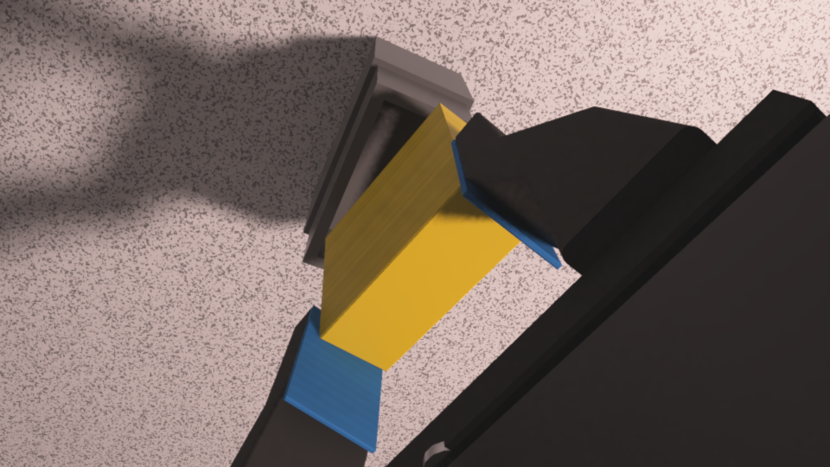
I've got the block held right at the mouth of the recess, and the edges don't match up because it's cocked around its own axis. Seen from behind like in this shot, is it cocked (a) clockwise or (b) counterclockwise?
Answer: a

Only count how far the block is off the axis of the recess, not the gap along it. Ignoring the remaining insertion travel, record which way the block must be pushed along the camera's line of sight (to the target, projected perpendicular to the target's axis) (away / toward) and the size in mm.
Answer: Away, 6.5 mm

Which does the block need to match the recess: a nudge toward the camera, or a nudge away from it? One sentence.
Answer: It needs a nudge away from the camera.

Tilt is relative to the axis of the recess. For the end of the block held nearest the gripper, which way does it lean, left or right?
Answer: right

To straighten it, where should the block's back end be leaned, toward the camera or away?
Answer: It should be leaned toward the camera.

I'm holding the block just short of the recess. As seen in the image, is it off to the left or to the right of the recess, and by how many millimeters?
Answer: To the right, 7.0 mm
